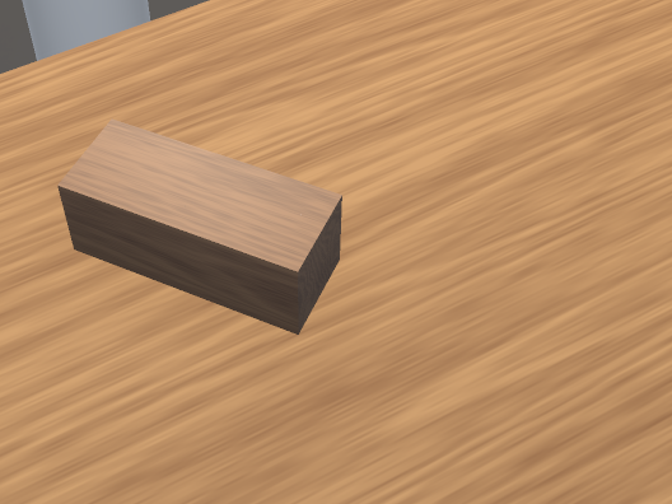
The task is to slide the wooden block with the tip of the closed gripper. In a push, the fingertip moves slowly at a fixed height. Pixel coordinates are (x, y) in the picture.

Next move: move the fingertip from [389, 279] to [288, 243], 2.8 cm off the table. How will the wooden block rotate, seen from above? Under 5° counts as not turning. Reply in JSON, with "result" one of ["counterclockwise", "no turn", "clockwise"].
{"result": "no turn"}

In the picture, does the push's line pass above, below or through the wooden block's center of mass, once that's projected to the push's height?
Through it

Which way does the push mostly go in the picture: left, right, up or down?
left
